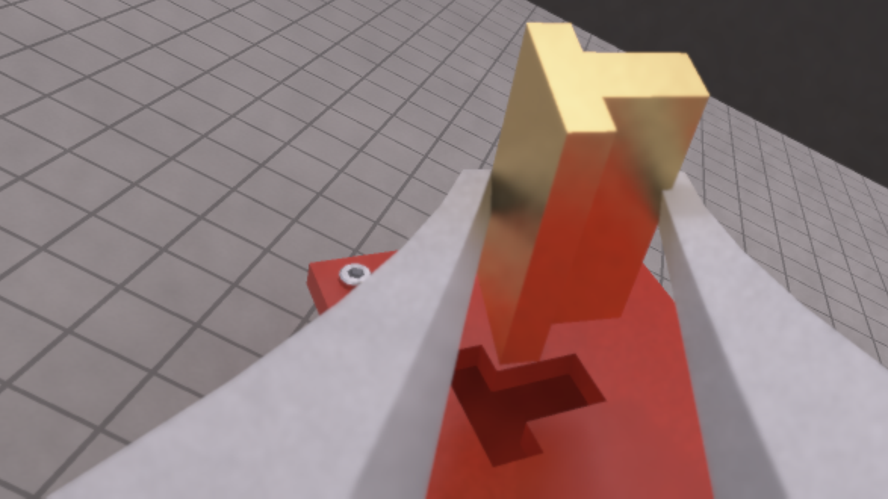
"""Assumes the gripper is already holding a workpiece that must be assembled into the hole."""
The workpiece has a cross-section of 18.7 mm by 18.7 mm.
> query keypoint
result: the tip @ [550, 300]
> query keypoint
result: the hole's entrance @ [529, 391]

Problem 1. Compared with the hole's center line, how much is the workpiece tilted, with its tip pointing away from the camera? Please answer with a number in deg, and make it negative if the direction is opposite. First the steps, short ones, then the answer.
If it were straight, the workpiece would be seen about 51° from end-on
It's seen about 40° from end-on
Its tail end leans 51 - 40 = 11° nearer to the camera, so its tip points further from the camera
Final answer: 11

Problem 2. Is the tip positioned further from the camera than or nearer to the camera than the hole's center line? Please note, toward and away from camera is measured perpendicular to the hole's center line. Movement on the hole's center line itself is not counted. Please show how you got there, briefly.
Tip at [550, 300], hole at [529, 391]
Gap along the axis ≈ 13.7 mm
Pushed straight in, it lands at [530, 372]
Its miss has a component of 18.4 px further from the camera
Scale that way ≈ 5.05 px/mm
Offset = 18.4 / 5.05 = 3.6 mm
Final answer: further

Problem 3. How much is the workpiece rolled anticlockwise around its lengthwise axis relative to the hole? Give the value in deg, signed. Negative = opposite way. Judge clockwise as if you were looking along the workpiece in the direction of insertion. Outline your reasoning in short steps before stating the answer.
Across its tip, its midline runs from [485, 306] to [612, 295]
Matched to the hole, that would run from [488, 316] to [608, 286]
So it's rolled about 11° clockwise
Final answer: -11
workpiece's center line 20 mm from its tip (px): [582, 202]
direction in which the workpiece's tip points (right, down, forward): [-0.23, 0.76, 0.61]
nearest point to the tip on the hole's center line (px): [549, 319]
